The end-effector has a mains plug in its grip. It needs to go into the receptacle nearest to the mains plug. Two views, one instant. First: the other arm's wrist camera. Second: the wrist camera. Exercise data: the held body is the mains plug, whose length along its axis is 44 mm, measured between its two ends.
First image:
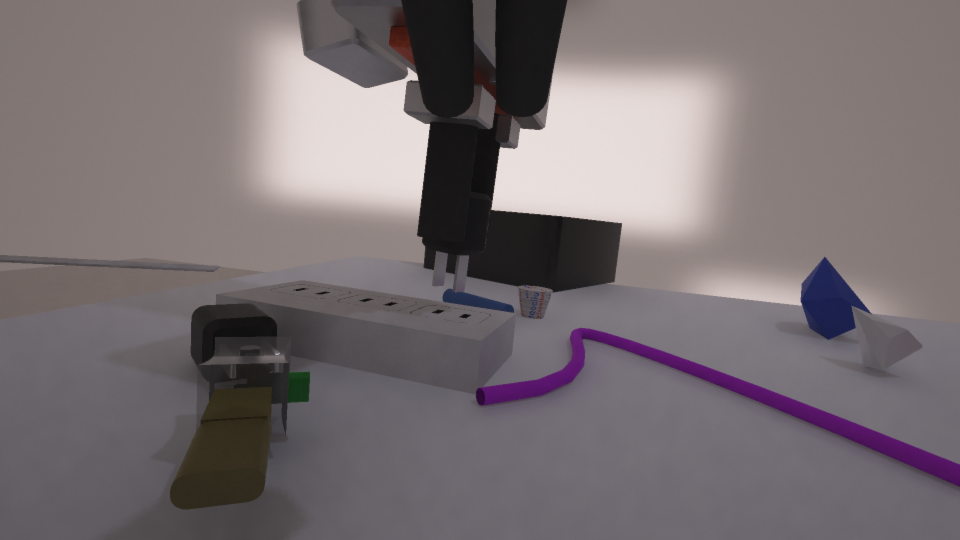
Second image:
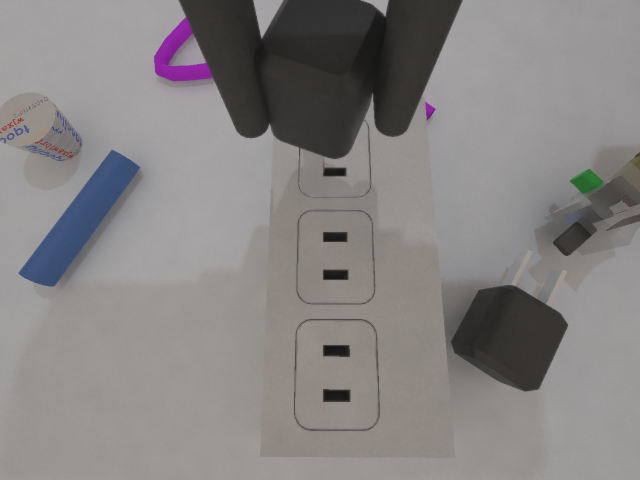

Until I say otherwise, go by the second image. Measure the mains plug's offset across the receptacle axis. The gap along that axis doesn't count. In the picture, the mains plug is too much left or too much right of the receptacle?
Too much left

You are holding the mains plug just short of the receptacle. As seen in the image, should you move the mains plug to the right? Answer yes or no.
Yes

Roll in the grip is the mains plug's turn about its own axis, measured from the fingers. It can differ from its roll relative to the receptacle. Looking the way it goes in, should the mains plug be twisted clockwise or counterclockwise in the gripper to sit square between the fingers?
It should be twisted counterclockwise in the gripper.

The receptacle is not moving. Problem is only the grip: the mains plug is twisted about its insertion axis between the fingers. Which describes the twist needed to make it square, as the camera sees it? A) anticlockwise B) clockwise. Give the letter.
A

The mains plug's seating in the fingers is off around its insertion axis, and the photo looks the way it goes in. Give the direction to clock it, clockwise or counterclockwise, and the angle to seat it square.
counterclockwise, 22°

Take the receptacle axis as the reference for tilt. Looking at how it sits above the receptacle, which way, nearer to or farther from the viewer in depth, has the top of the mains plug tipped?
Away from the viewer

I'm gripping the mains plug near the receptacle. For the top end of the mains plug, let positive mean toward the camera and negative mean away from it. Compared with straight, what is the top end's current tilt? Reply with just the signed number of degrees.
-2

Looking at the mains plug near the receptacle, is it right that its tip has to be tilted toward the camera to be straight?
No

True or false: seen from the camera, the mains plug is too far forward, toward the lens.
True

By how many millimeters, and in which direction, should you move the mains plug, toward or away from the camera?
4.5 mm away from the camera

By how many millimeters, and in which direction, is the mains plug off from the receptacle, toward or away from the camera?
4.5 mm toward the camera

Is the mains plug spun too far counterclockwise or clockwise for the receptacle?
Clockwise

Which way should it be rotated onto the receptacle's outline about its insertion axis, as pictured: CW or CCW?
CCW

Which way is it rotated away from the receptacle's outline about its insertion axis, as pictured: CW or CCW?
CW
